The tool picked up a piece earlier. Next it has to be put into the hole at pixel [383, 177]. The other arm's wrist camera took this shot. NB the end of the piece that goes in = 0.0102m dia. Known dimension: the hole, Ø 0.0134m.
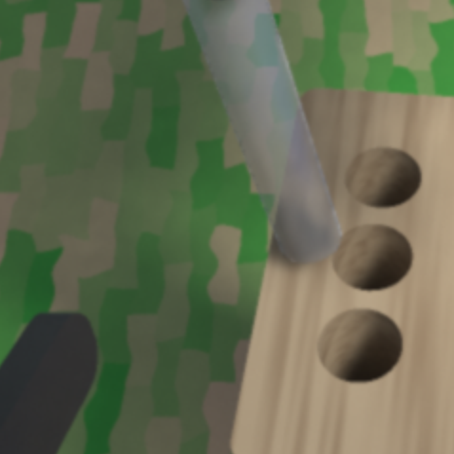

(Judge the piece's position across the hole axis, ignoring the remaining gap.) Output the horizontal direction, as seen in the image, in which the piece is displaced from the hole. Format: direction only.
left
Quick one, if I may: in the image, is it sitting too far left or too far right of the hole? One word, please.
left
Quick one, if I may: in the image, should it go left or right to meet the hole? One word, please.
right
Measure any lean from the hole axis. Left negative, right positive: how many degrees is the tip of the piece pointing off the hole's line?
6.9°
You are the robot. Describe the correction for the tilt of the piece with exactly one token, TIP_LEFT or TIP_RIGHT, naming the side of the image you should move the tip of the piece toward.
TIP_LEFT
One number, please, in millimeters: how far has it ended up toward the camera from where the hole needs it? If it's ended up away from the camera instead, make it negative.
+14.1 mm
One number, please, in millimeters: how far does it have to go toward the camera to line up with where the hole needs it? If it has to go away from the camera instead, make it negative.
-14.1 mm
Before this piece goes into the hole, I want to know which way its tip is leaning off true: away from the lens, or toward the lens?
Toward the lens
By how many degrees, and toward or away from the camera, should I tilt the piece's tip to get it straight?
16.0 degrees, away from the camera.
